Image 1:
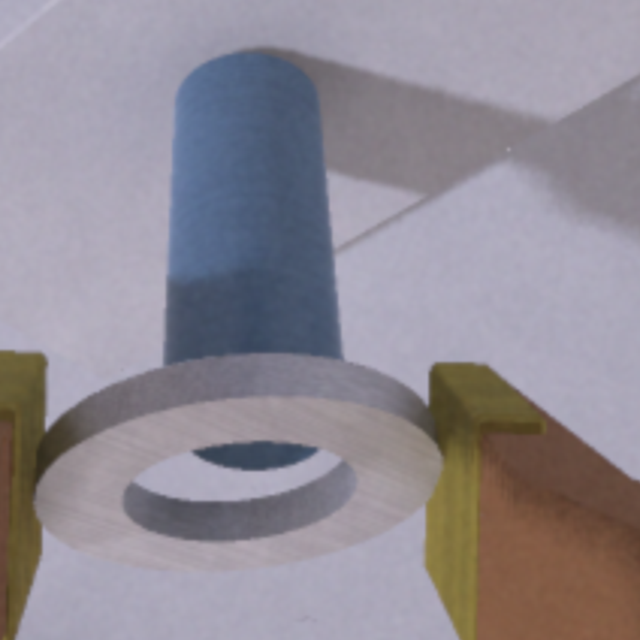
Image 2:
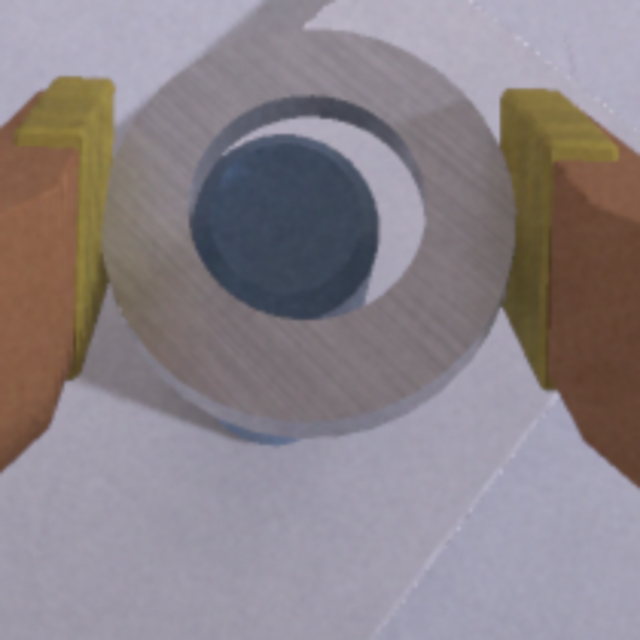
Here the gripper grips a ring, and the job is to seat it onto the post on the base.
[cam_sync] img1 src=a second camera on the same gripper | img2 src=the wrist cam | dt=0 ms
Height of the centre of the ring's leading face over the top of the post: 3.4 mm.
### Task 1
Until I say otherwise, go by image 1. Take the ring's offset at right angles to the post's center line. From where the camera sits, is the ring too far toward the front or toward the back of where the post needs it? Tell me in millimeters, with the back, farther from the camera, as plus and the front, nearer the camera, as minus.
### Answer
-2.0 mm

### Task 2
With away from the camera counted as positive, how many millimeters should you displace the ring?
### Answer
2.0 mm

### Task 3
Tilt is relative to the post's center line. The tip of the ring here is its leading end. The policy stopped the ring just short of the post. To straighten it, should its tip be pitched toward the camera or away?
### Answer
Its tip should be pitched away from the camera.

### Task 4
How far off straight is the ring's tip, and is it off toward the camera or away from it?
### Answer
5°, toward the camera

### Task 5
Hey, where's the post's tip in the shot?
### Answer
[254, 432]

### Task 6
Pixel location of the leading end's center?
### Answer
[235, 453]

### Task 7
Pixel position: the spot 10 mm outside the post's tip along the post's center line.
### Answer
[257, 530]

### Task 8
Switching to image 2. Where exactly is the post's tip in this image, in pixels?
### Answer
[285, 214]

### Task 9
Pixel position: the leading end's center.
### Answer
[308, 220]

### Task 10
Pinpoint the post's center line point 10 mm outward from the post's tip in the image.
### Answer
[289, 170]

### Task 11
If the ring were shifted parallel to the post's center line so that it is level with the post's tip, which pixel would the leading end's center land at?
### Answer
[306, 234]

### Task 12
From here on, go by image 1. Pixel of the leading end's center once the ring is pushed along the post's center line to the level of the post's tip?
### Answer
[235, 421]

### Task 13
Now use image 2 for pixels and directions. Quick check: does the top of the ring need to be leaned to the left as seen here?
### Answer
No.
